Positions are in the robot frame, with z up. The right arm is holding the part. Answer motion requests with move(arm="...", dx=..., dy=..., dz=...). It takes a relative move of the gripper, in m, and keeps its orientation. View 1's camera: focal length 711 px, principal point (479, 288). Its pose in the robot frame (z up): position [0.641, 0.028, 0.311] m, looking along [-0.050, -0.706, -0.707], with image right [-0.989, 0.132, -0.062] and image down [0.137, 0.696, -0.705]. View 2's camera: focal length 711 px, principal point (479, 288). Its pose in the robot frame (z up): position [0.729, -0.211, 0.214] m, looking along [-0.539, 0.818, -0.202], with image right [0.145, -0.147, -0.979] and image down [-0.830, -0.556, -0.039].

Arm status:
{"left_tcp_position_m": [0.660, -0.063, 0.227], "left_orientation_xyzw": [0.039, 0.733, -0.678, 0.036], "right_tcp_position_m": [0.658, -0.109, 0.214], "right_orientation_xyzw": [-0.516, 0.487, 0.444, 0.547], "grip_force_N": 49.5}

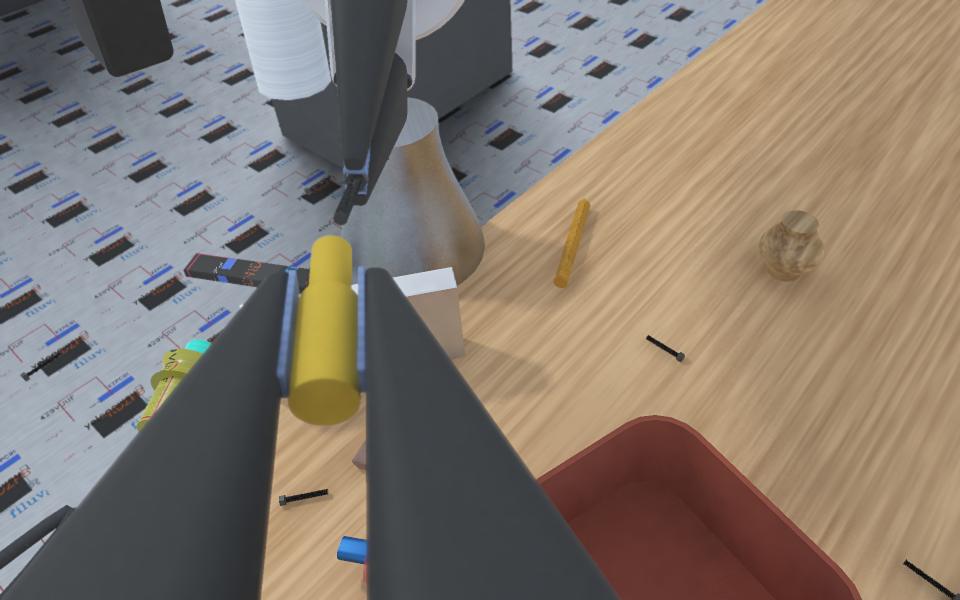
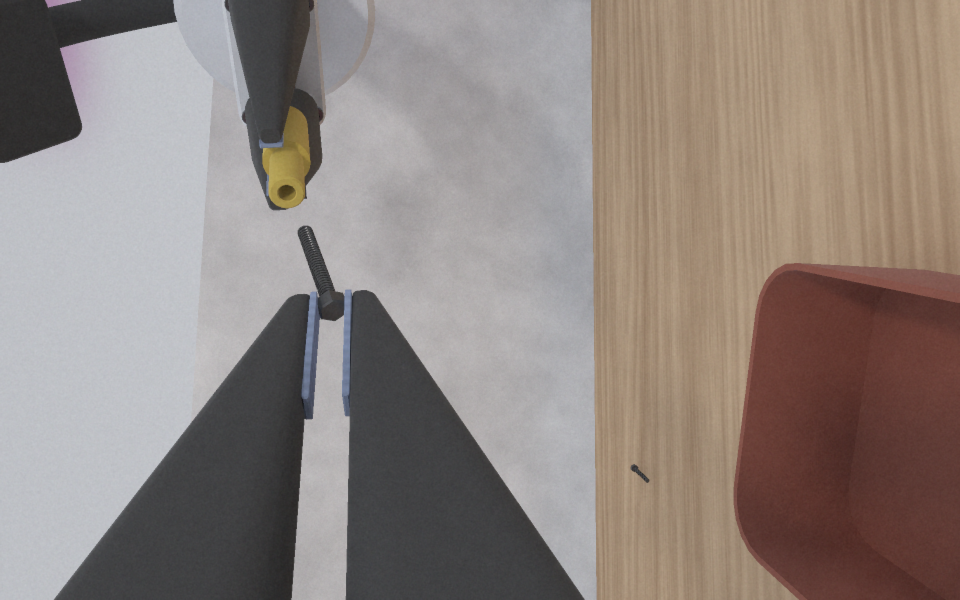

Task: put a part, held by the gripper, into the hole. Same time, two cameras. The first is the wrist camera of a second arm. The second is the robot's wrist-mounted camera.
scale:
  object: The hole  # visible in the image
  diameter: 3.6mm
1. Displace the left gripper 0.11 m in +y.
move(arm="left", dx=0.000, dy=0.110, dz=0.000)
